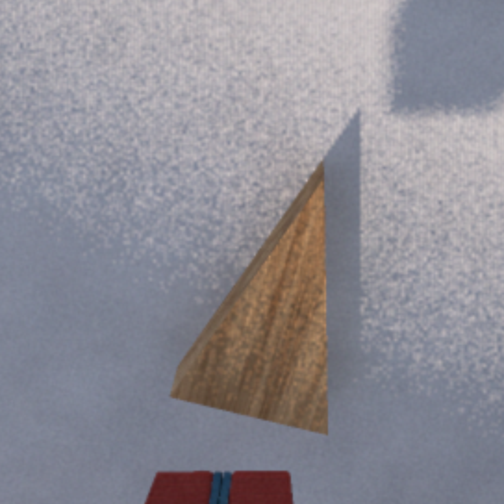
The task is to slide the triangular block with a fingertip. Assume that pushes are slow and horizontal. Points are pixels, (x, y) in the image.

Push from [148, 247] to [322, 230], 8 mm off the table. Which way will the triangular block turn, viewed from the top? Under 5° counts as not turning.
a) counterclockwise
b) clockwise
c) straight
b
